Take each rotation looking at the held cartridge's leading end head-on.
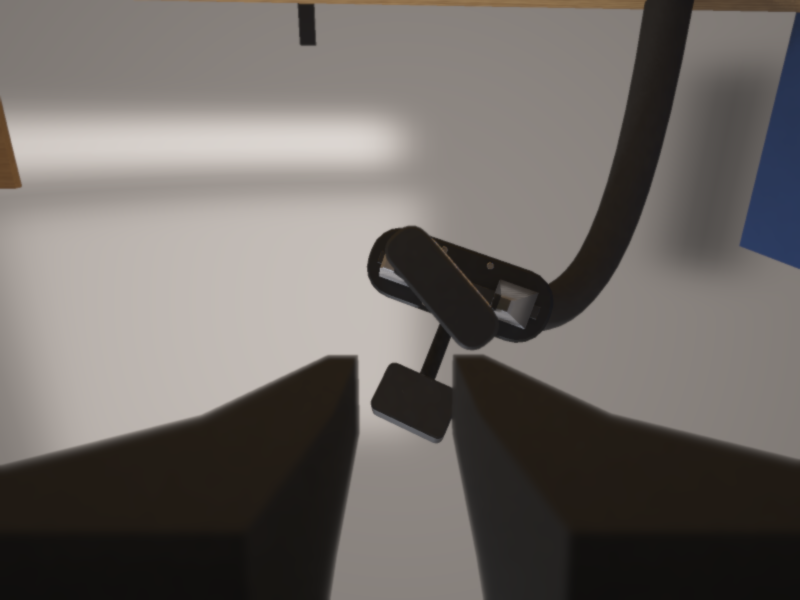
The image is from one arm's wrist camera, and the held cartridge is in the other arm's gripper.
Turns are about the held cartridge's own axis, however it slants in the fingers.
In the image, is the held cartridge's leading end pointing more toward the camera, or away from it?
Toward
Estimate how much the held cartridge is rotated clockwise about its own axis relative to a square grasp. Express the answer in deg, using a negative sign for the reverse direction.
30
